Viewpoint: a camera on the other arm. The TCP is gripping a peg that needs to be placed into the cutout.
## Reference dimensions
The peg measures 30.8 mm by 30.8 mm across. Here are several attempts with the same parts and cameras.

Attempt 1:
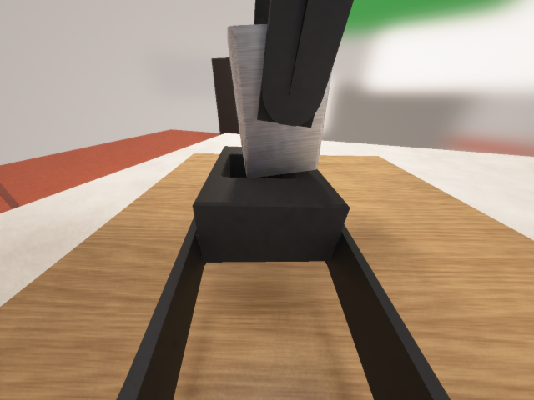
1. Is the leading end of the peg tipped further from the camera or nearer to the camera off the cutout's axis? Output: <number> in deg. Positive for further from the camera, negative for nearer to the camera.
+7
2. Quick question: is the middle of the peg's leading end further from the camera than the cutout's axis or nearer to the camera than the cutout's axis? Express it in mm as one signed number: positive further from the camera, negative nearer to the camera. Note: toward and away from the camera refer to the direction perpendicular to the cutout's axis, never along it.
+0.5
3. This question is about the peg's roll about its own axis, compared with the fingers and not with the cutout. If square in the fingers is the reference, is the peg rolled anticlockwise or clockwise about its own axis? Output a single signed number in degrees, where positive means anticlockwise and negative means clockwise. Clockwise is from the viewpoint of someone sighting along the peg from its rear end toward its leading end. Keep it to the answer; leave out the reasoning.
0
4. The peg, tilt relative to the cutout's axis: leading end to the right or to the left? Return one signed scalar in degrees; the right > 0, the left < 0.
+6
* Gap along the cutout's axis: 3.3 mm

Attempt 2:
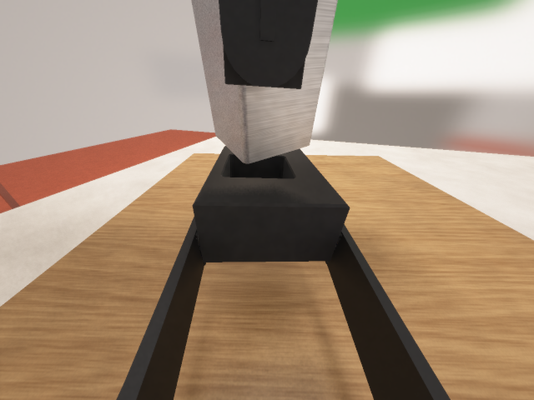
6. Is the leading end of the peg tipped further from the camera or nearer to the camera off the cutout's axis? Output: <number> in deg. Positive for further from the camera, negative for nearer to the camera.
+11
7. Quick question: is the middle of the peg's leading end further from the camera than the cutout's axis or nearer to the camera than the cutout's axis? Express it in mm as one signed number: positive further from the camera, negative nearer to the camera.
-4.3
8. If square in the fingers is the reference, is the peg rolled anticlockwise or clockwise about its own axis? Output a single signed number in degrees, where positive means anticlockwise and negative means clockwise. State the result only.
+27
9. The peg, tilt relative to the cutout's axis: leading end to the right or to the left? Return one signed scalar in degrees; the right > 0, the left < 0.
+3
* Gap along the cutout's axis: 12.9 mm

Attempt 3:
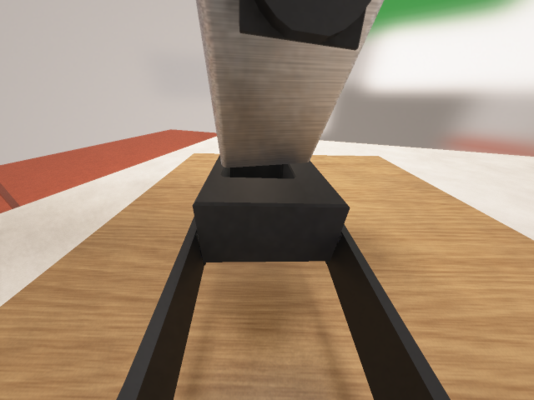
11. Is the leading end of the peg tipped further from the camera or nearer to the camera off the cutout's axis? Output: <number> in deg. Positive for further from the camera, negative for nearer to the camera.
+27
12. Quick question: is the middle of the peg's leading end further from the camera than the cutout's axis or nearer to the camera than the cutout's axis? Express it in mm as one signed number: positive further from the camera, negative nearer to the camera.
-13.3
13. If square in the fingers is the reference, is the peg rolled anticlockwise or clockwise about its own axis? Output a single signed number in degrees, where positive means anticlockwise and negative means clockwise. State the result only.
-1
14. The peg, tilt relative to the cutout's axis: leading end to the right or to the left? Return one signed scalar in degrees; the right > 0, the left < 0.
-3
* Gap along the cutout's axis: 16.7 mm

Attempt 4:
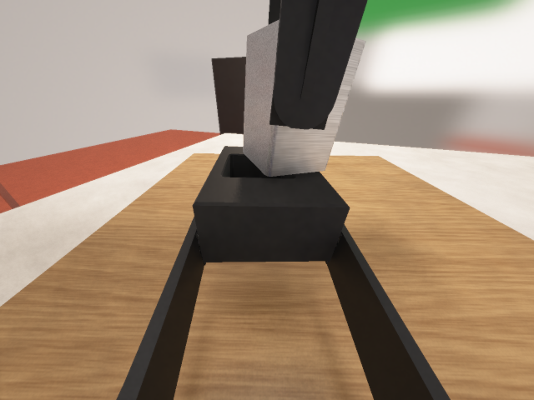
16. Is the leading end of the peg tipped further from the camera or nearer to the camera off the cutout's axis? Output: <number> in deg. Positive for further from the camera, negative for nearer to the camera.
+1
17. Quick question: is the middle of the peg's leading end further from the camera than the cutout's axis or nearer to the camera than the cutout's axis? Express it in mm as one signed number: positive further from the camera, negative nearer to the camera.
+1.0
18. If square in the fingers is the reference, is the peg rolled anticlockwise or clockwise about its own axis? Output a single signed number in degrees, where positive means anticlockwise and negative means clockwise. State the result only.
+21
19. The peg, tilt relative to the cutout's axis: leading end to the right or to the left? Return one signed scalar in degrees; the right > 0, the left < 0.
-3
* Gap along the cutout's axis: 2.6 mm

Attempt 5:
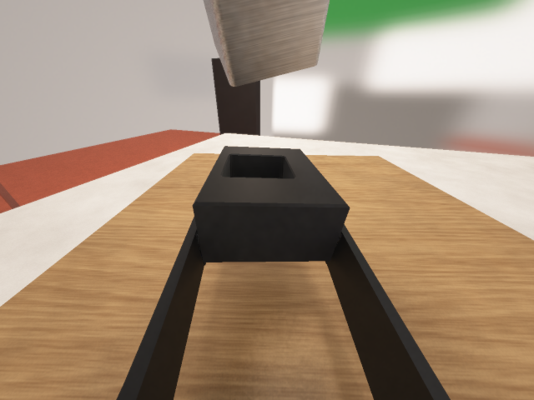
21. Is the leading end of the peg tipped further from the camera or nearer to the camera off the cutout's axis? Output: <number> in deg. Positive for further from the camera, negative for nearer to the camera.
+34
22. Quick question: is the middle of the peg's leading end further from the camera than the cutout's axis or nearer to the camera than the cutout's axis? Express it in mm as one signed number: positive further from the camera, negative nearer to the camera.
+0.1
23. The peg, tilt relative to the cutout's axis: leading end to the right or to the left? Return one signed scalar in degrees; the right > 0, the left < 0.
+7
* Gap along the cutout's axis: 42.7 mm
